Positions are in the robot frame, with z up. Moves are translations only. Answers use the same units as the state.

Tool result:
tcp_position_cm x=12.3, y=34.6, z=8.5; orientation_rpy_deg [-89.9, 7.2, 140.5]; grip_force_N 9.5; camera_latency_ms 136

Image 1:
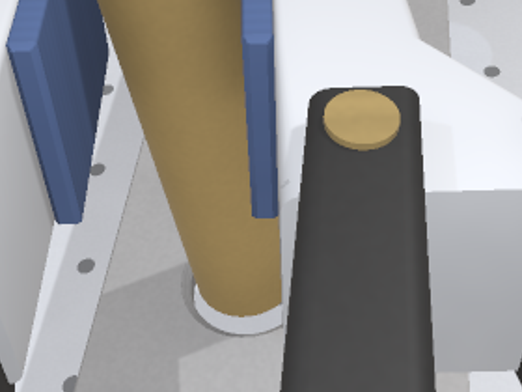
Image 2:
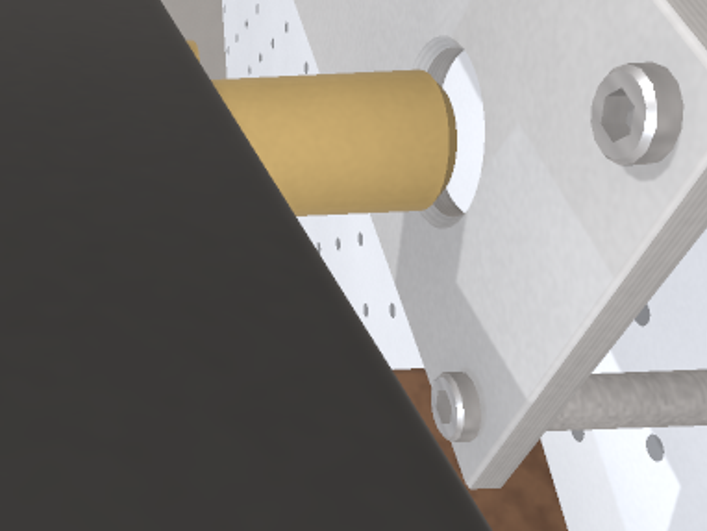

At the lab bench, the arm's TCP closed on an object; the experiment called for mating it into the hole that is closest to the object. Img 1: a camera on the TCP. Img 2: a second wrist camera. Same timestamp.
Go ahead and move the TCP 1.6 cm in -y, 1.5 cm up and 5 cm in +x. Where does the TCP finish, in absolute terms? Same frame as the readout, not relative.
x=17.3, y=33.0, z=10.0
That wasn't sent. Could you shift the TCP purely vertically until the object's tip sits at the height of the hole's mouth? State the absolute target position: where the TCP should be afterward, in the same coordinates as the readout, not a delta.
x=12.3, y=34.6, z=8.4
